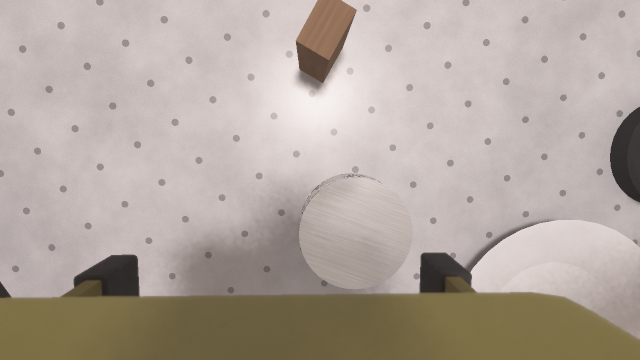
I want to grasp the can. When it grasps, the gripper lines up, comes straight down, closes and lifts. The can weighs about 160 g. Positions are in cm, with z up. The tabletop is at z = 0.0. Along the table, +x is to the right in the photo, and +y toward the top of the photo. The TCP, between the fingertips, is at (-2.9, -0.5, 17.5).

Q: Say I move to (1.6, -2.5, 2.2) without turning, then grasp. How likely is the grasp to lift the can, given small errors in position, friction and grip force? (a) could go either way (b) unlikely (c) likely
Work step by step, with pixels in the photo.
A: Open fingertips: (289, 230) and (418, 229)
Their height above the table: 2.2 cm
Way in: clear.
The fingers overlap it by 1.3 cm from their tips.
Width at the pads: 8.4 cm
Once gripped, the pads press on it head-on.
Weight: about 160 g
Center of mass: (353, 228), 0.0 cm horizontally from the middle of where it's gripped
The pads can hold that.
Answer: c

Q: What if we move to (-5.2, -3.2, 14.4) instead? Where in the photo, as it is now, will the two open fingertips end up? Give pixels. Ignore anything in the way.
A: (120, 313) and (347, 311)

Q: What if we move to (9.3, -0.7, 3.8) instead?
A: (393, 211) and (528, 211)
